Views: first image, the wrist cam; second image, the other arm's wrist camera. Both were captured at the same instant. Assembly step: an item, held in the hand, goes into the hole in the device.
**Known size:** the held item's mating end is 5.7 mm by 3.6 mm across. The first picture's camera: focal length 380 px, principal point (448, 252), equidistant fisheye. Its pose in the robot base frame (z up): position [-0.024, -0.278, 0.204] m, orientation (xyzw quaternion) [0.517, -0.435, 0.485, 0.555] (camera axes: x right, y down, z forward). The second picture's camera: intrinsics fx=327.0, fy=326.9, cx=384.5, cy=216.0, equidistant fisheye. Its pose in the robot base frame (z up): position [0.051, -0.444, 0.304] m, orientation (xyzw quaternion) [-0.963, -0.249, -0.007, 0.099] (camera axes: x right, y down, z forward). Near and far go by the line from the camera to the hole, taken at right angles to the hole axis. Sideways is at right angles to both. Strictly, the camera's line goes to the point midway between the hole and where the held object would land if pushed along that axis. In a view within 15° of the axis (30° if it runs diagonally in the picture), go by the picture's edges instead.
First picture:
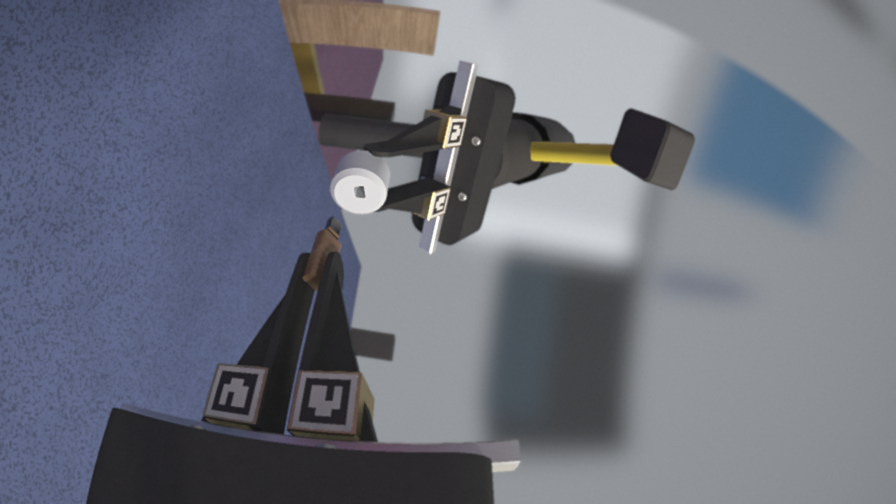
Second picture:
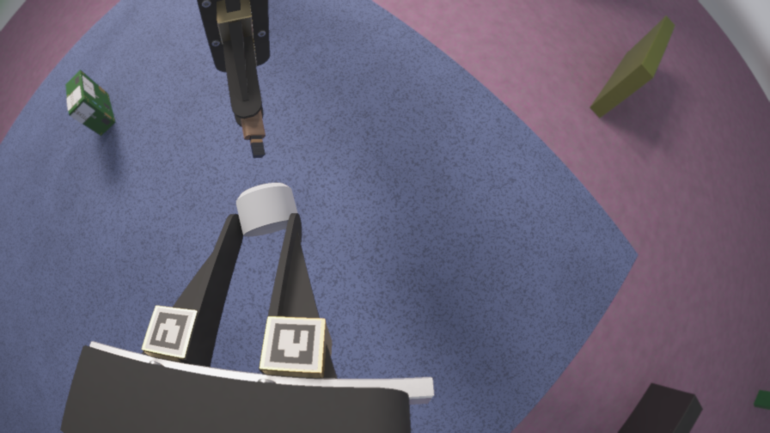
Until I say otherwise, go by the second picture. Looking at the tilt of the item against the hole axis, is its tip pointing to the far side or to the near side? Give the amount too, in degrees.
0°

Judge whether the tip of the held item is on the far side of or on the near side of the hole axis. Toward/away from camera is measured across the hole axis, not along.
far side

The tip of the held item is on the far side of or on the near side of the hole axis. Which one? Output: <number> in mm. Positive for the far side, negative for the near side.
7

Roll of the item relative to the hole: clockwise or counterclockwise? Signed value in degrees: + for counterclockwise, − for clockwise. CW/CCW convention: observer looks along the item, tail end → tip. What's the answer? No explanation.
29

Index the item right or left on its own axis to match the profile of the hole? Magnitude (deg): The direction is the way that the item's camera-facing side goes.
left, 29°

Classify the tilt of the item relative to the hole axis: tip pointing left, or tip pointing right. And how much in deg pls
0°

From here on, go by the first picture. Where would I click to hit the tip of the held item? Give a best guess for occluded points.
(334, 221)

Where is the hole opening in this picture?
(359, 192)

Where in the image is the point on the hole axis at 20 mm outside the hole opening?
(351, 224)

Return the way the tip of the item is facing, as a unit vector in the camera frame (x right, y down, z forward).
[-0.01, -0.72, 0.70]

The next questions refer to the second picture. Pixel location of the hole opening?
(265, 190)

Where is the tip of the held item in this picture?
(258, 156)

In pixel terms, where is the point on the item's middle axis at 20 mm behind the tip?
(251, 118)

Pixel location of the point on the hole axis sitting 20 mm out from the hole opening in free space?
(256, 146)

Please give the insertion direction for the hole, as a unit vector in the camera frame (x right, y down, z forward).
[0.29, 0.95, -0.10]

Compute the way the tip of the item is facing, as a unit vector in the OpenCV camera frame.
[0.29, 0.95, -0.10]

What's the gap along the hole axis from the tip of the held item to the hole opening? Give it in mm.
18 mm

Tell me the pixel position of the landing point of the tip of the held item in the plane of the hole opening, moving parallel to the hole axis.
(267, 194)

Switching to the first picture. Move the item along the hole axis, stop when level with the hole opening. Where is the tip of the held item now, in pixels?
(343, 193)
